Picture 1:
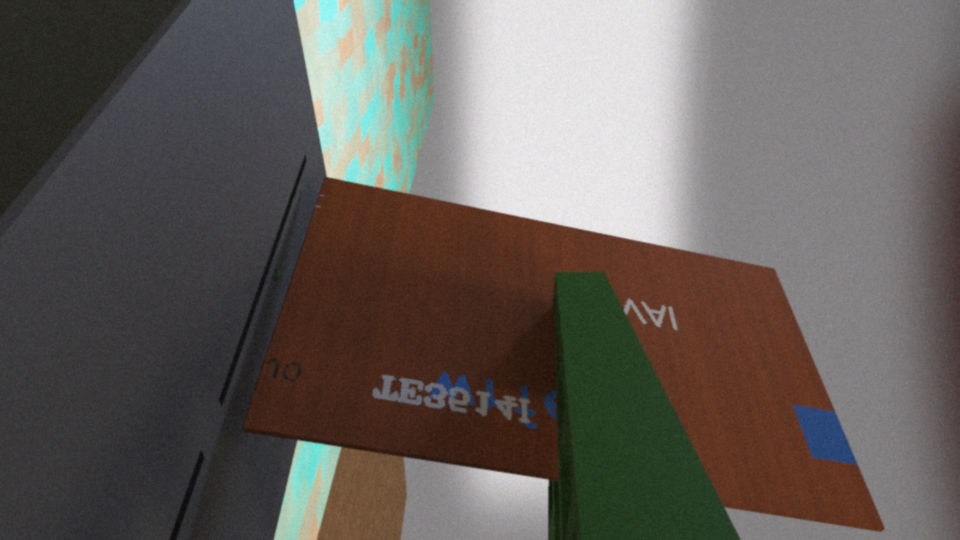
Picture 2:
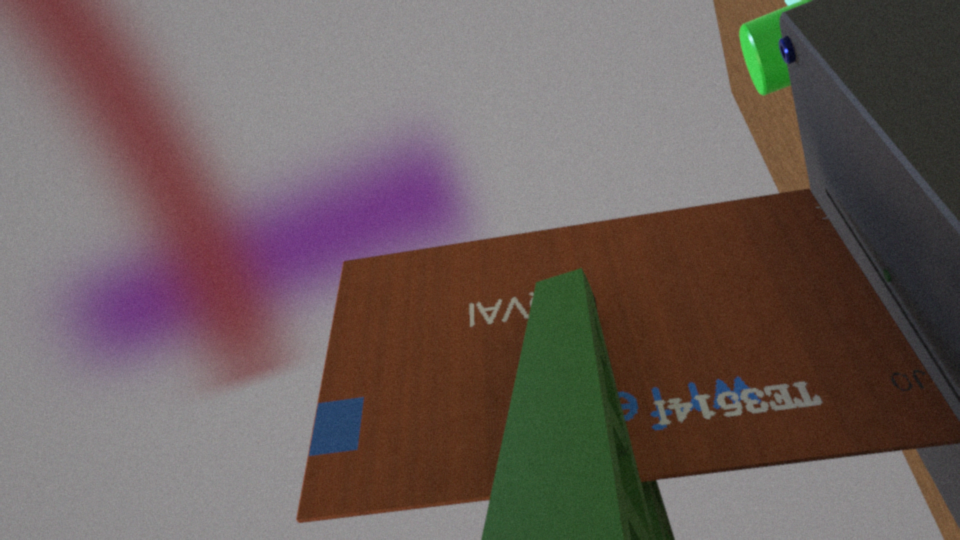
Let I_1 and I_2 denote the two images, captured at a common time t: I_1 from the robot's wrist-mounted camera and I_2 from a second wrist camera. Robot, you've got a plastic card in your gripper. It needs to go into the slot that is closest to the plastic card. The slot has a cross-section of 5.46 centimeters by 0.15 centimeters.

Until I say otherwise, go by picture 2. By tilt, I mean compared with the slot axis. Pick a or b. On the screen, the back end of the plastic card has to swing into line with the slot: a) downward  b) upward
a

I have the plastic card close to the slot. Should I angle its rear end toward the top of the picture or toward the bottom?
Bottom

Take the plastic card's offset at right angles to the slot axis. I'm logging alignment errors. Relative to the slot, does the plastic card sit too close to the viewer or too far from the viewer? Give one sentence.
It sits too close to the viewer.

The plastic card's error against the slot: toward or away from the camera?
Toward

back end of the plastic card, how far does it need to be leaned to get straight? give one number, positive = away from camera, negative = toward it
+12°

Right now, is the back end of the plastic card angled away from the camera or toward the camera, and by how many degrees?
Toward the camera, 12 degrees

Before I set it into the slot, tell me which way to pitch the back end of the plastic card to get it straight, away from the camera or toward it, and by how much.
Away from the camera by 12°
